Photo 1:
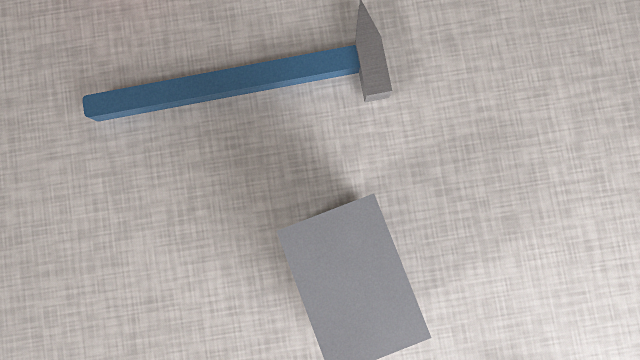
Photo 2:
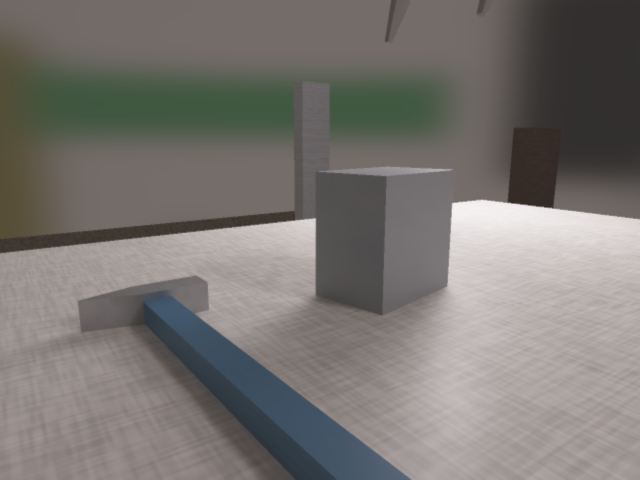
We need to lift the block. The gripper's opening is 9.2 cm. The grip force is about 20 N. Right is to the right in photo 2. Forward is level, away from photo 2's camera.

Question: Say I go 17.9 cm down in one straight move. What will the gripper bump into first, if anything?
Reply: The block
